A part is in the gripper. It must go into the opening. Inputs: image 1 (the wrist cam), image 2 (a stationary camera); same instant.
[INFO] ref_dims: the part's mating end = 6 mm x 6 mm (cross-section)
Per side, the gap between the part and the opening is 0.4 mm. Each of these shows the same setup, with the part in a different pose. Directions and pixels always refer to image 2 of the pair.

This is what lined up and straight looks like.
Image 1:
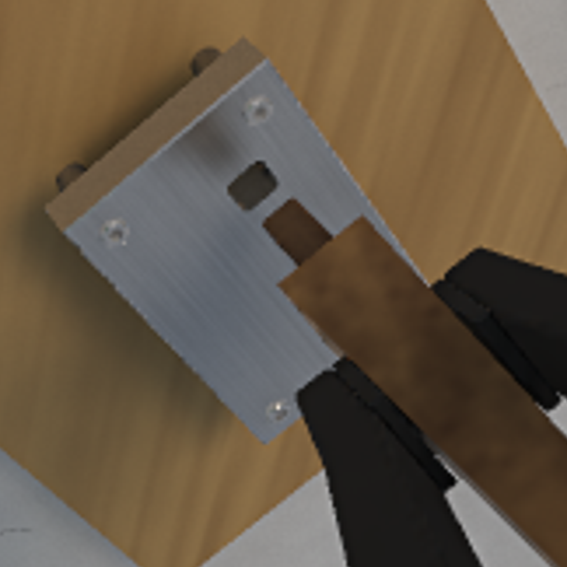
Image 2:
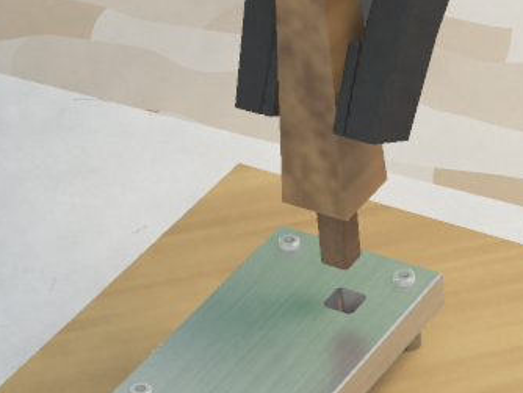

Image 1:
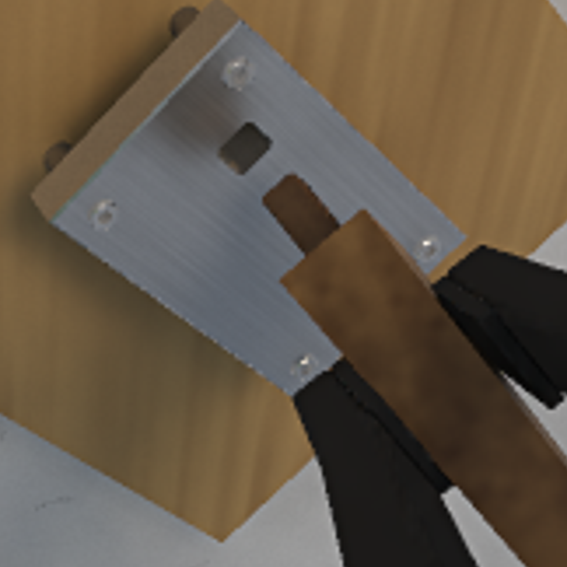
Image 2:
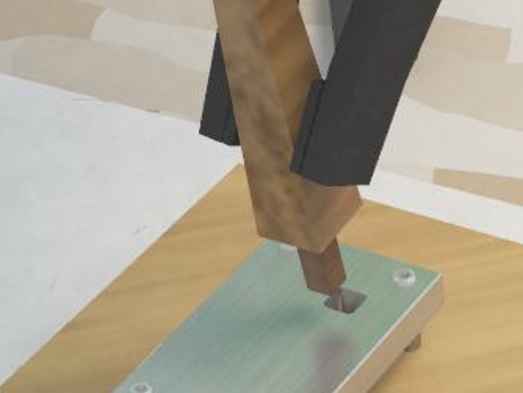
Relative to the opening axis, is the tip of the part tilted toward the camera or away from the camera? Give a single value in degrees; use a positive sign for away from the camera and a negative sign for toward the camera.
4

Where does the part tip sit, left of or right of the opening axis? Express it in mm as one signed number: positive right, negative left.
-3.1

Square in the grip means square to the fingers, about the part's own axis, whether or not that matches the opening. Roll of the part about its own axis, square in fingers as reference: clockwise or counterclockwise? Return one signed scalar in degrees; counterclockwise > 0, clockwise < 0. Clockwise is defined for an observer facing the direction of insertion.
6
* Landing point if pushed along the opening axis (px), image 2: [330, 313]
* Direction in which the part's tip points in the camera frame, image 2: [0.26, 0.81, 0.52]
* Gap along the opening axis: 7.1 mm

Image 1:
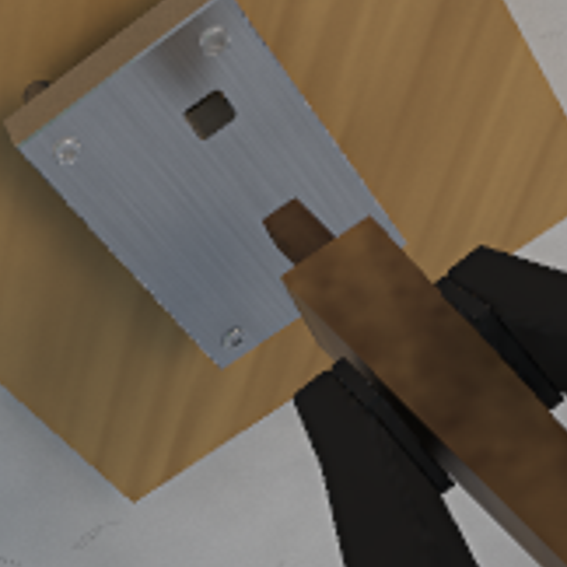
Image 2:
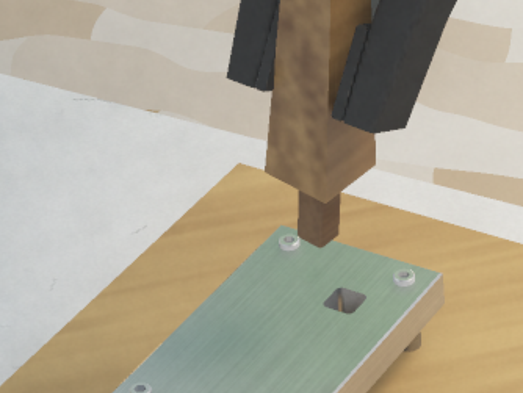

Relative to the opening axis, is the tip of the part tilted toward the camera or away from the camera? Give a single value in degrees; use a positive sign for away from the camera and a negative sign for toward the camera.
4

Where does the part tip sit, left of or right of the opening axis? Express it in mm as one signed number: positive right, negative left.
-3.9

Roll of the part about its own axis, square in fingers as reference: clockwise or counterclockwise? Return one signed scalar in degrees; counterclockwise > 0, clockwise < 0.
-7
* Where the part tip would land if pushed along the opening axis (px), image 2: [326, 321]
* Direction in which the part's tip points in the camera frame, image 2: [0.04, 0.83, 0.56]
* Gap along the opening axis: 20.4 mm
